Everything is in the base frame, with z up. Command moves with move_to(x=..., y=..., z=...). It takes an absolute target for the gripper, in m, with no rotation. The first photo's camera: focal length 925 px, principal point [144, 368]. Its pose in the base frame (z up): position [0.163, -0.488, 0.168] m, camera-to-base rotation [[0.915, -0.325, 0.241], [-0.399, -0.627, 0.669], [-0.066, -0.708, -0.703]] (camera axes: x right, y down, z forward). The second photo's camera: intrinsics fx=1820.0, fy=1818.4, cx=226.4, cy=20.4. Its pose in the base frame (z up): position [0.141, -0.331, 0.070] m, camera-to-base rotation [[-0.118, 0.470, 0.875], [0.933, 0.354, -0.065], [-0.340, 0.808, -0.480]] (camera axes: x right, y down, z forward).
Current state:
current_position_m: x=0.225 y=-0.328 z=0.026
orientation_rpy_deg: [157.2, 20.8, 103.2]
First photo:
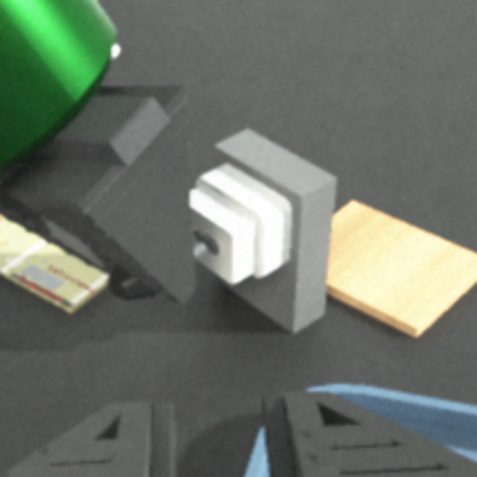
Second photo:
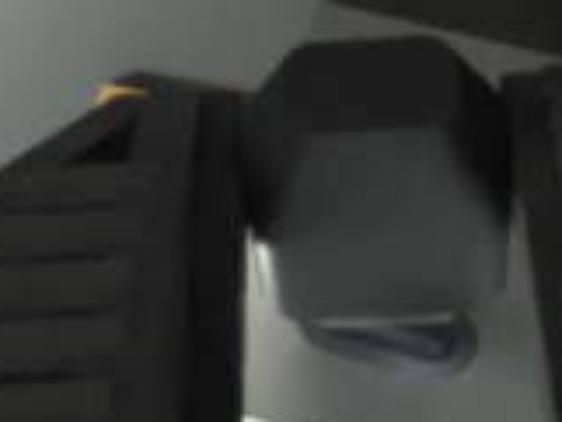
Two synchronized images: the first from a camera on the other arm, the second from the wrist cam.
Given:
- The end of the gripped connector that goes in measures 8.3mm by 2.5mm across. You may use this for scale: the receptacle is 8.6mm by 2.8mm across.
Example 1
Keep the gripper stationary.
move_to(x=0.225, y=-0.328, z=0.026)
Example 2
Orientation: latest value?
[157.2, 20.8, 103.2]
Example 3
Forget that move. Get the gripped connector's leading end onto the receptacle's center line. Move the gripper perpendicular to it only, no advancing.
move_to(x=0.225, y=-0.328, z=0.026)
